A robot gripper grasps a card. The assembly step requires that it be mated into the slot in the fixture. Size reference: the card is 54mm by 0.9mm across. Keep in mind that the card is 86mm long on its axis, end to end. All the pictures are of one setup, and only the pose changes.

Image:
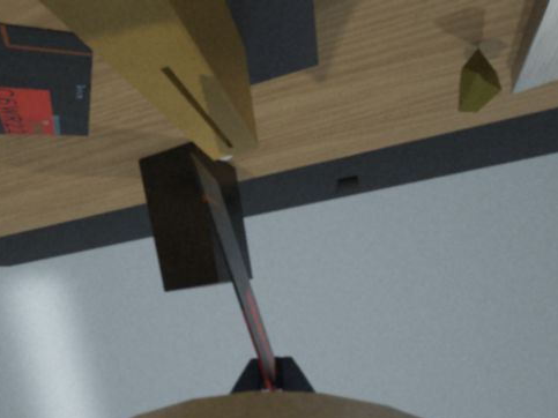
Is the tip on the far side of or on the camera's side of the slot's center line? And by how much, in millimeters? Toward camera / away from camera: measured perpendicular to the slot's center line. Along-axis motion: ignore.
1 mm to the camera's side
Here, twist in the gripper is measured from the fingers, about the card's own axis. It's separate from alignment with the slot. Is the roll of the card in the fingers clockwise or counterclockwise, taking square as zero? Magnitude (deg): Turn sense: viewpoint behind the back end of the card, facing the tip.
1.6° clockwise
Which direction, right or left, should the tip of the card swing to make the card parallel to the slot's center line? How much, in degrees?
9.6° right
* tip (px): (205, 169)

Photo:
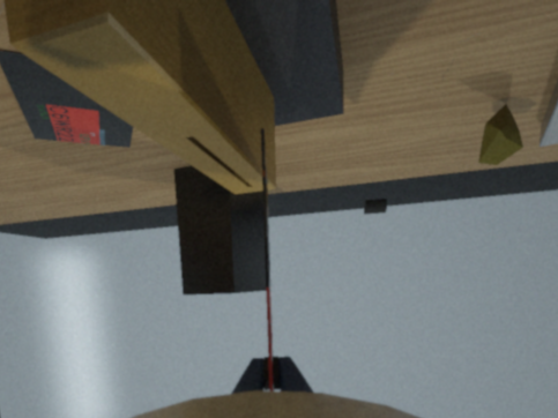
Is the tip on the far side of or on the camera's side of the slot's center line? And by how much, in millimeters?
6 mm to the camera's side
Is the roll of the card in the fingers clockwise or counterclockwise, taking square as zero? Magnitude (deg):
0.1° counterclockwise
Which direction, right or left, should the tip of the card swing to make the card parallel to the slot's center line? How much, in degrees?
0.0°
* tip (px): (264, 163)

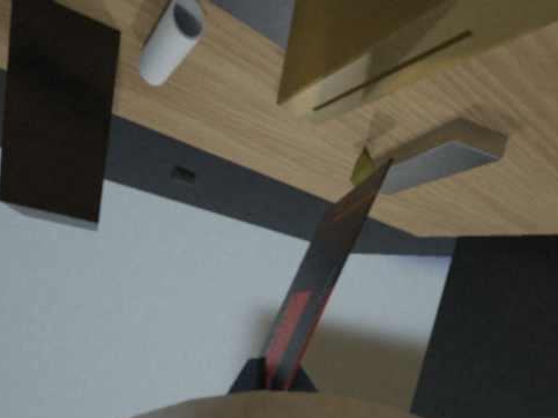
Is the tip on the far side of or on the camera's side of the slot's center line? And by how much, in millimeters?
21 mm to the far side
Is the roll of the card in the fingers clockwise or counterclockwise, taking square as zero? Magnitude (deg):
13.8° clockwise
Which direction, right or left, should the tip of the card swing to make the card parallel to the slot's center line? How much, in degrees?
12.1° left
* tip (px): (351, 190)

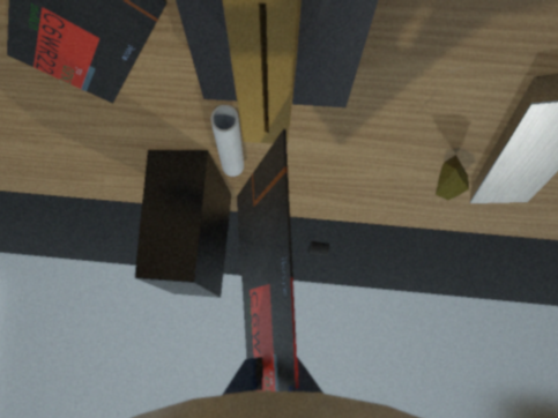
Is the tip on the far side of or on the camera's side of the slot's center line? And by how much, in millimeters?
3 mm to the far side
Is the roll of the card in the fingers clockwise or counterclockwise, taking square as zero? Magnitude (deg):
19.4° clockwise
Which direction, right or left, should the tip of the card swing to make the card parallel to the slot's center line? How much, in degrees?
9.5° right
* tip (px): (256, 169)

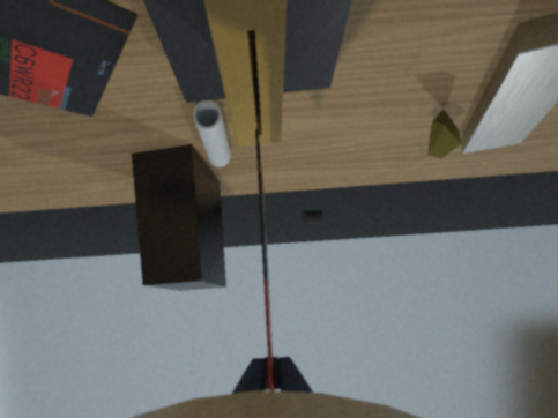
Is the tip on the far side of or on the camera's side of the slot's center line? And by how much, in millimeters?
0 mm
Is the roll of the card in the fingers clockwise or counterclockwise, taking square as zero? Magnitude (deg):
0.0°
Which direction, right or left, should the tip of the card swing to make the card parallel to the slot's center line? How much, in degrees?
0.0°
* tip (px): (260, 168)

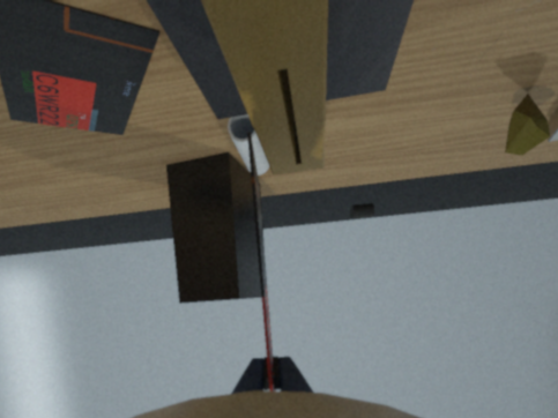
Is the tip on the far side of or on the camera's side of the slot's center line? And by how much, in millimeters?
11 mm to the far side
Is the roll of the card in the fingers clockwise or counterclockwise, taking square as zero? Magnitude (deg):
0.1° clockwise
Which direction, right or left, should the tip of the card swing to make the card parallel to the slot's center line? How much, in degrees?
0.9° right
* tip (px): (254, 160)

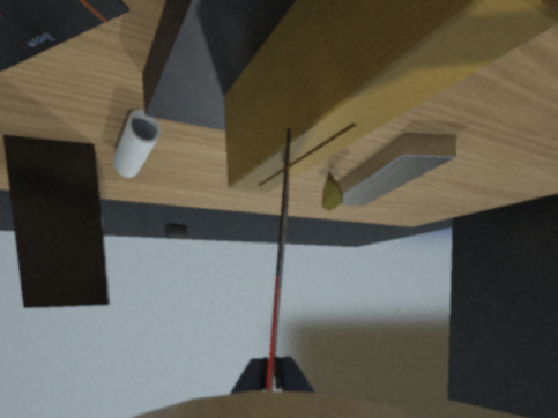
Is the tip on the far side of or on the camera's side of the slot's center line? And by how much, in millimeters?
1 mm to the camera's side
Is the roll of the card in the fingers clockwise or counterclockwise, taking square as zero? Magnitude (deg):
1.6° counterclockwise
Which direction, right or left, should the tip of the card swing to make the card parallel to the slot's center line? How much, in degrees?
6.3° left
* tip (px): (288, 169)

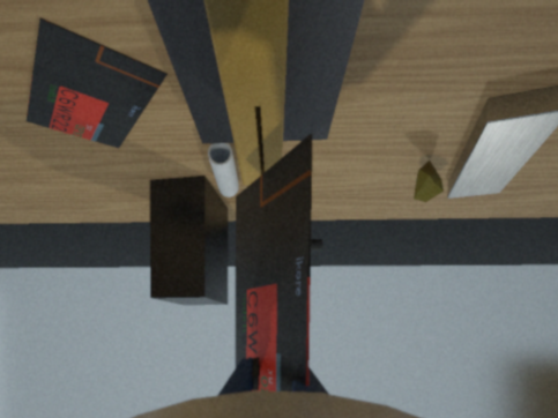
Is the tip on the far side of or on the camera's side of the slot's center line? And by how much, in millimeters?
23 mm to the camera's side
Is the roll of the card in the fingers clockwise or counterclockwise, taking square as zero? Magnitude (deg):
28.7° clockwise
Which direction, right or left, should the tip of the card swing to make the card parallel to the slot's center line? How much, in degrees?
0.2° left
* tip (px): (266, 171)
